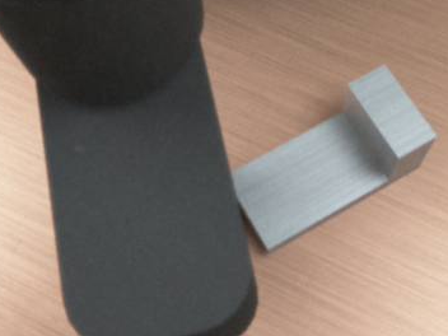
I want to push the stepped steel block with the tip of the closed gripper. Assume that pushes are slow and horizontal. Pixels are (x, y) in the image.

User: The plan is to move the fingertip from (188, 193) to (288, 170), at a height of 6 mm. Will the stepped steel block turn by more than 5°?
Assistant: No.
